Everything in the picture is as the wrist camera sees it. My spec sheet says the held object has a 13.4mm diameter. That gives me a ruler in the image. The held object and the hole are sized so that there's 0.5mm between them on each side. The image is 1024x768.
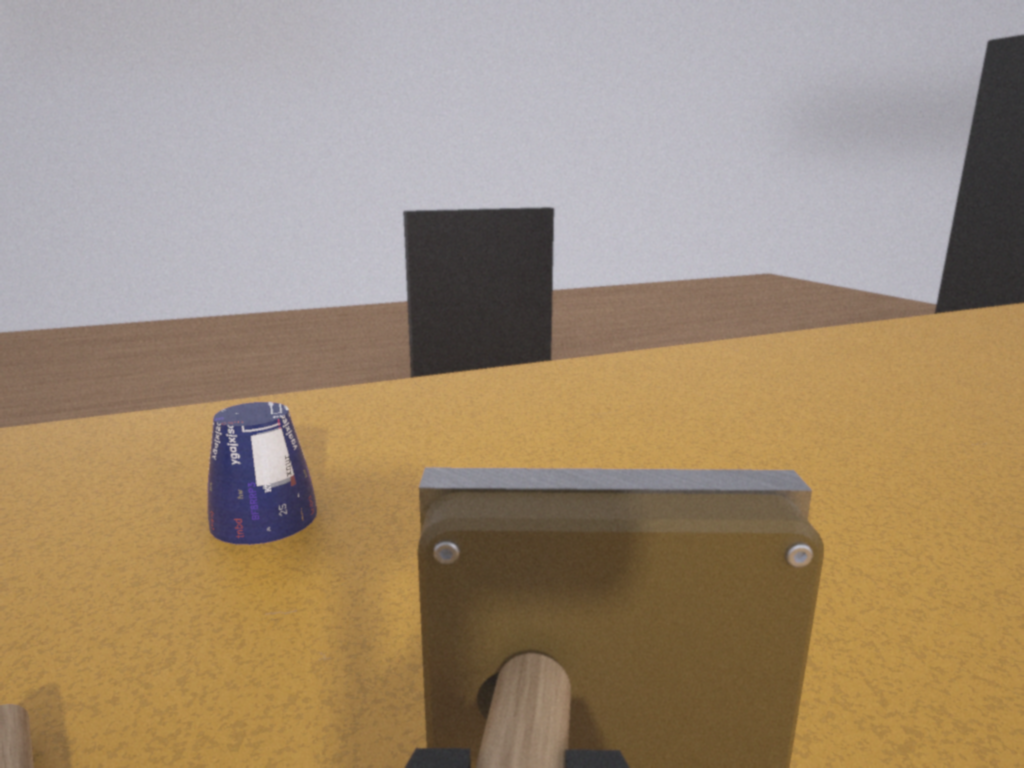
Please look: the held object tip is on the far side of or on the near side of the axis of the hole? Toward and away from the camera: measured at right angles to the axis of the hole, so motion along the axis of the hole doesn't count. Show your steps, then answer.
Leading end at (533, 688), hole at (514, 700)
Gap along the axis ≈ 4.5 mm
Pushed straight in, it lands at (533, 670)
Its miss has a component of 29.5 px to the near side
Scale that way ≈ 4.33 px/mm
Offset = 29.5 / 4.33 = 6.8 mm
So: Near side
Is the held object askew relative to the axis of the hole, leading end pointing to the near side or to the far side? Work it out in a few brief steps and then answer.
If it were straight, the held object would be seen about 42° from end-on
It's seen about 31° from end-on
Its back end leans 42 - 31 = 11° to the near side, so its leading end points to the far side
So: Far side
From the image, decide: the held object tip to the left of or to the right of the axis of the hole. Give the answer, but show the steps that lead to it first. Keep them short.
Leading end at (533, 688), hole at (514, 700)
Gap along the axis ≈ 4.5 mm
Pushed straight in, it lands at (533, 670)
Its miss has a component of 19.1 px right
Scale that way ≈ 5.3 px/mm
Offset = 19.1 / 5.3 = 3.6 mm
So: Right
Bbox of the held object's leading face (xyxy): [497, 653, 570, 723]
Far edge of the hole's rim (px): (514, 730)
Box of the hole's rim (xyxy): [476, 669, 551, 730]
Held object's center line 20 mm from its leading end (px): (522, 762)
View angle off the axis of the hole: 43°
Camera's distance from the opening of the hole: 14.3 cm
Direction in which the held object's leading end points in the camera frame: [0.12, -0.12, 0.99]
